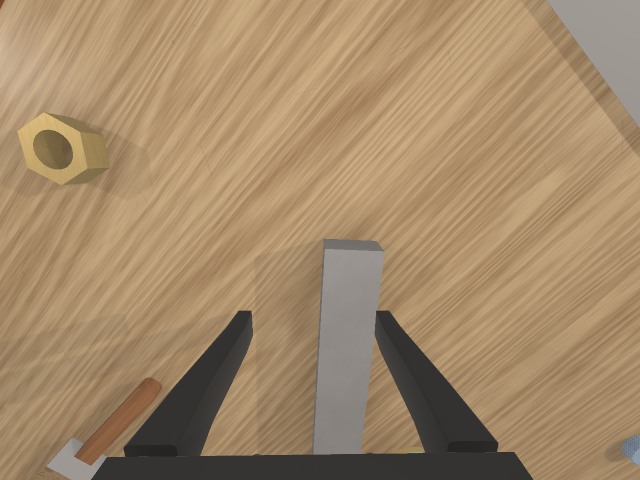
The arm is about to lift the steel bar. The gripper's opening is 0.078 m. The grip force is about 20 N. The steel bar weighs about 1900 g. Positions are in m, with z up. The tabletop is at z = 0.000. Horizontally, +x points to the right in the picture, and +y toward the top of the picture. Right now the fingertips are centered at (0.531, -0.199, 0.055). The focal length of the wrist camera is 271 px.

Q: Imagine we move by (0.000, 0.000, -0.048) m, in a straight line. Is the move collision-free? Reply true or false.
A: false

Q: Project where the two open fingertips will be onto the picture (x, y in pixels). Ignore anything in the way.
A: (265, 289) and (362, 289)

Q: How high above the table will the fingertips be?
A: 0.006 m
